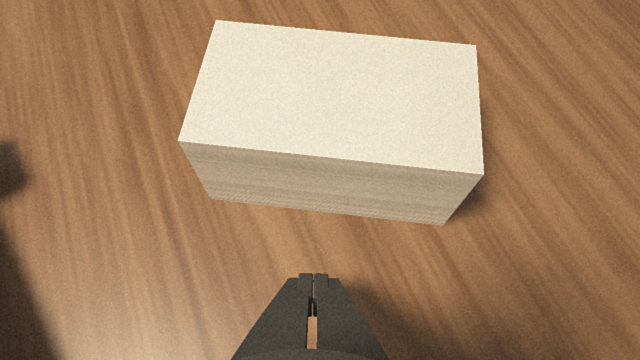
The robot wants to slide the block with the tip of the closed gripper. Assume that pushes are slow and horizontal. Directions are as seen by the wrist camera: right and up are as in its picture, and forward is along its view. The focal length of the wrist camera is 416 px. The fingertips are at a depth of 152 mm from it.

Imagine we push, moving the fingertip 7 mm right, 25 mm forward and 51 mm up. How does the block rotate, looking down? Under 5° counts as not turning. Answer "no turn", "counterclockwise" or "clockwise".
no turn

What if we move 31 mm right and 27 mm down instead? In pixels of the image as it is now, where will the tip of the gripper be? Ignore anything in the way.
(397, 354)

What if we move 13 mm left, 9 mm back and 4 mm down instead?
(275, 299)

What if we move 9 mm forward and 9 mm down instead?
(313, 299)

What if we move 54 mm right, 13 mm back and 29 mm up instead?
(472, 204)

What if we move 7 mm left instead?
(294, 281)
